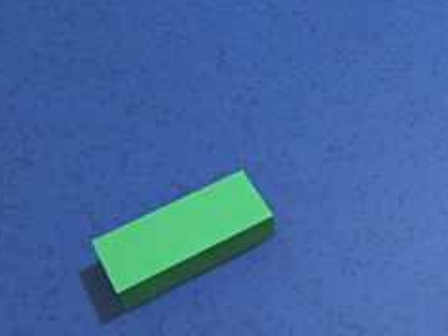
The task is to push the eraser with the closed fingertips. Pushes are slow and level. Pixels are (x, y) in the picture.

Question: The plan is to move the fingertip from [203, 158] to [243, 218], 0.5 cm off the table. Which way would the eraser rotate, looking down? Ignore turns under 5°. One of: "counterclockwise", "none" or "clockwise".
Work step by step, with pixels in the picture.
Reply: In the picture, it goes mostly down.
The center of mass is at [186, 237].
The push's line passes right of the center of mass.
Pushing down, right of the center of mass, turns it clockwise.
Answer: clockwise
